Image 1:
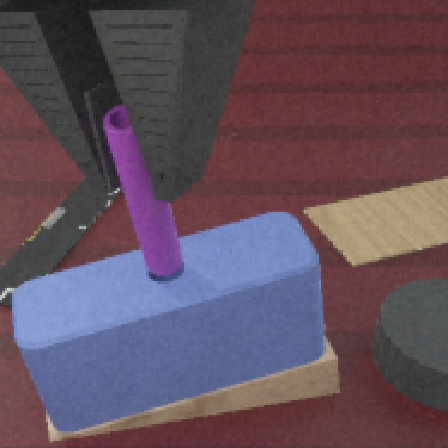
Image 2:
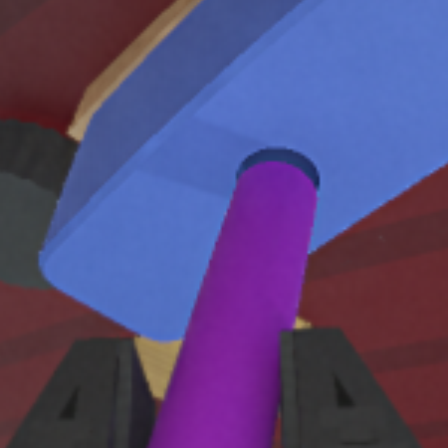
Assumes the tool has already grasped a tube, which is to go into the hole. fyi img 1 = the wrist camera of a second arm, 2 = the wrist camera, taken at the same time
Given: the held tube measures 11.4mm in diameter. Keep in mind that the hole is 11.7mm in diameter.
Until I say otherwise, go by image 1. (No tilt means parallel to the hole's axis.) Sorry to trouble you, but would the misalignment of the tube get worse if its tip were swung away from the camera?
Yes

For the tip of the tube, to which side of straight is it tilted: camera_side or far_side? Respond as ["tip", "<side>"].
["tip", "far_side"]

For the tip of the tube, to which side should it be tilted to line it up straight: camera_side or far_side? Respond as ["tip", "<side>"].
["tip", "camera_side"]
